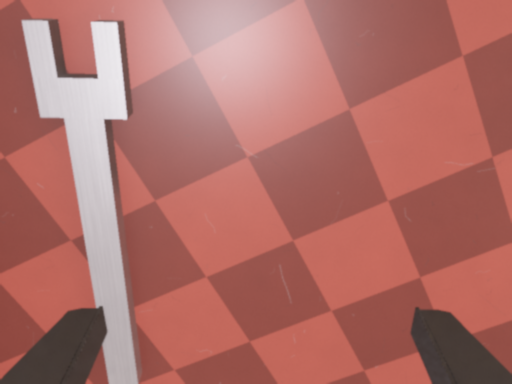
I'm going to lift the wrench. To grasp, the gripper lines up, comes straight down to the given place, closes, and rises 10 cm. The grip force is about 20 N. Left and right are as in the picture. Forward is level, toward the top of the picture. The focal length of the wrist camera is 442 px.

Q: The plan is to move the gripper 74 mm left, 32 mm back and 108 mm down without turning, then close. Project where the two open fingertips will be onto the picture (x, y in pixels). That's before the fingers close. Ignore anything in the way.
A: (31, 215) and (177, 216)

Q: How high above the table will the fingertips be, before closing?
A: 3 mm

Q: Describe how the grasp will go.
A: It's held firmly, and lifts cleanly.

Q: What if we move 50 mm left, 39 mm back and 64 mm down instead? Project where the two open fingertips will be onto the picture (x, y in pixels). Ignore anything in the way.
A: (44, 283) and (220, 283)

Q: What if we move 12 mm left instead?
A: (55, 318) and (361, 319)

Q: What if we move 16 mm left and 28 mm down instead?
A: (81, 251) and (325, 251)

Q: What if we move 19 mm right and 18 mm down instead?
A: (196, 271) and (460, 272)
